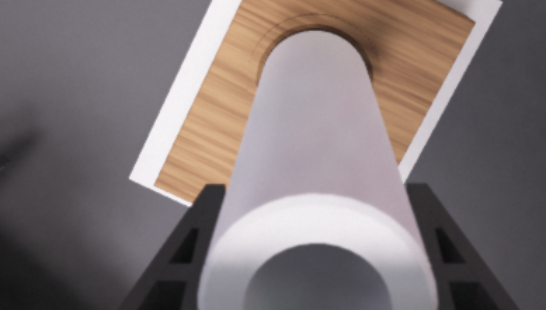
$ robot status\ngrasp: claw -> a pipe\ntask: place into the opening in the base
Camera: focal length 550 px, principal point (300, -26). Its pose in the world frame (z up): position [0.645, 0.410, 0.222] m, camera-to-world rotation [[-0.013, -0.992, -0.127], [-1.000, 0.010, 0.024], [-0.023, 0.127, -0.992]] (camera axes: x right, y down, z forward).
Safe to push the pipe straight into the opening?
Yes. It's lined up and straight, so slide it straight in.

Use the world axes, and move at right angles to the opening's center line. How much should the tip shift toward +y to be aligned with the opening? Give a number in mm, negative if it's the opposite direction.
0

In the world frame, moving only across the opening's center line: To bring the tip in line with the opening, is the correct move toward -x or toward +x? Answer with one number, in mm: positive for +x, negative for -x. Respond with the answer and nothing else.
0

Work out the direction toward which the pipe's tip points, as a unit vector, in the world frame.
[0.00, 0.00, -1.00]

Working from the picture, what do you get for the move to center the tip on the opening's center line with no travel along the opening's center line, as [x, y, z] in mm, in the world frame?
[0.0, 0.0, 0.0]
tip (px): (314, 82)
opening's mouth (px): (314, 81)
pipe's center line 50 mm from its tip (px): (315, 141)
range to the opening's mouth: 20.6 cm
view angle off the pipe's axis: 18°
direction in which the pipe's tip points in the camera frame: [0.02, -0.13, 0.99]
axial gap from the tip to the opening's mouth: 2 mm
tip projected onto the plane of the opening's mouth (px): (314, 81)
